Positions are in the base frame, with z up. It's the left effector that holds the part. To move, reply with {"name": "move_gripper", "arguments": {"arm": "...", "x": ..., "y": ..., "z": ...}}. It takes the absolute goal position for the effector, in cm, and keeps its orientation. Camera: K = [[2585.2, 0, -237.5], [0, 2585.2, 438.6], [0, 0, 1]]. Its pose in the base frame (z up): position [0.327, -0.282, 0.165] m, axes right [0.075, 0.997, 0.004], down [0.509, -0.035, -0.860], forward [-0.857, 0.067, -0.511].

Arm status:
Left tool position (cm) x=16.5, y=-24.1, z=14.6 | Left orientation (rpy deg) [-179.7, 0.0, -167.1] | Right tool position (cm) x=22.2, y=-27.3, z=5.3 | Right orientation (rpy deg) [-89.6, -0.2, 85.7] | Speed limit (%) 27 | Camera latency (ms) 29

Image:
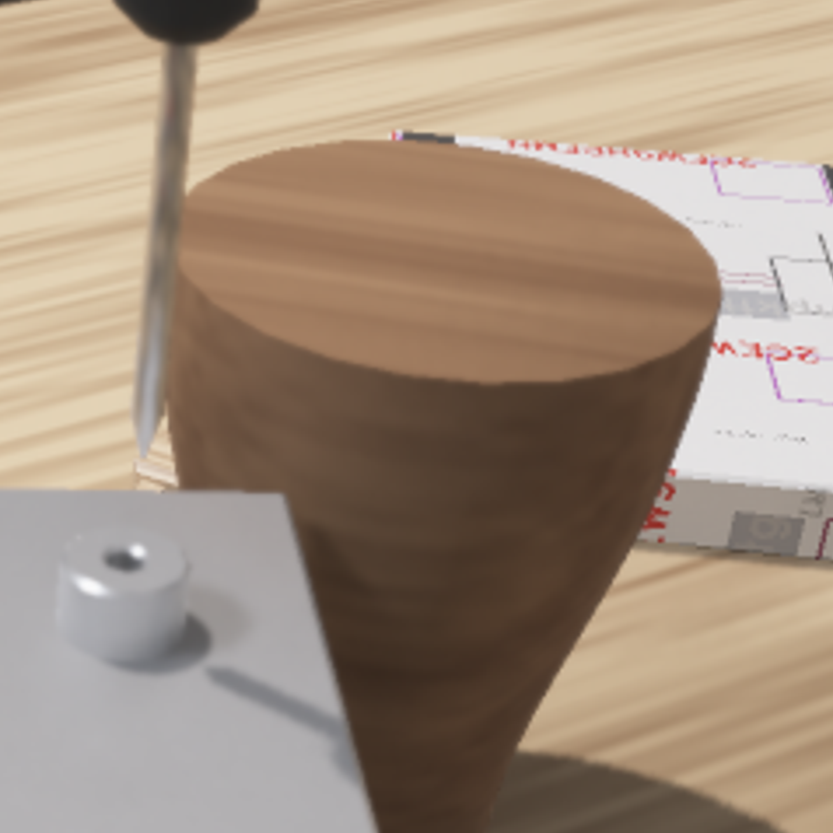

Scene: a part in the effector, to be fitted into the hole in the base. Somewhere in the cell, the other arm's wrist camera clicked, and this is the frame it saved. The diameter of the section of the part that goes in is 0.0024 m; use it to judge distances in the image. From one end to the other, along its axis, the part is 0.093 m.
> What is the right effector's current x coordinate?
22.2

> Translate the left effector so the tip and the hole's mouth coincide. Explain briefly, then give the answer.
Now at x=16.5, y=-24.1, z=14.6
Move by x=-0.1, y=0.0, z=-1.0
x: 16.5 - 0.1 = 16.4
y: -24.1 + 0.0 = -24.1
z: 14.6 - 1.0 = 13.6
=> {"name": "move_gripper", "arguments": {"arm": "left", "x": 16.4, "y": -24.1, "z": 13.6}}
